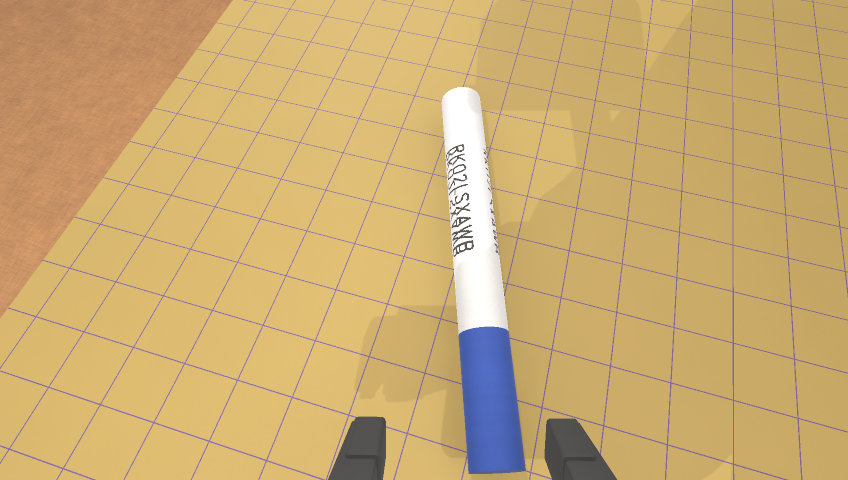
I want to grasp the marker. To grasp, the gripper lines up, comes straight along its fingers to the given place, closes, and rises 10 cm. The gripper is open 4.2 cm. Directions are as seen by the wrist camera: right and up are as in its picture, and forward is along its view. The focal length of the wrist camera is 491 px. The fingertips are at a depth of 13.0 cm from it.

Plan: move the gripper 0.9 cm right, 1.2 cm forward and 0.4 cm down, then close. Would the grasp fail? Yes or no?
No

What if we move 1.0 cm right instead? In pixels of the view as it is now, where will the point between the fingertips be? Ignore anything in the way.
(504, 438)

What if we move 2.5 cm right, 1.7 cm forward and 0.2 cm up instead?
(543, 409)

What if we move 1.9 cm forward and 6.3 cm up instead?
(460, 206)
